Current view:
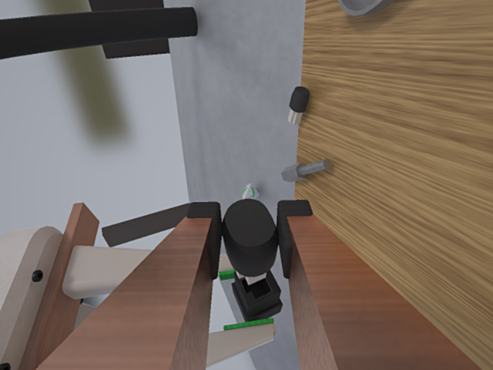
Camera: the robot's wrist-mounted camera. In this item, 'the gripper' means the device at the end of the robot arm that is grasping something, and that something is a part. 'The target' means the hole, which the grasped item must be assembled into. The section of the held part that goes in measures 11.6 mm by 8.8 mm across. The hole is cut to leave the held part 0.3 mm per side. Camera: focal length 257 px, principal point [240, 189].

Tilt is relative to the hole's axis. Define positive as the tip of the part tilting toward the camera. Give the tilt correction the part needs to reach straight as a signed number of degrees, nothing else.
2.2

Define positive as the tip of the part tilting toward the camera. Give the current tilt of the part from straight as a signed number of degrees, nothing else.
-2.2

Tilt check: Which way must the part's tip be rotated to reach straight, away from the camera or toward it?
The tip must be rotated 2.2° toward the camera.

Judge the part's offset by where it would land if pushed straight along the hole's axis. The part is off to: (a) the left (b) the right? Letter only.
a

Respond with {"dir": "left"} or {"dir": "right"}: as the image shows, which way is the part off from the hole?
{"dir": "left"}

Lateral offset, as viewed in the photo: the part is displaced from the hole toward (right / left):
Left
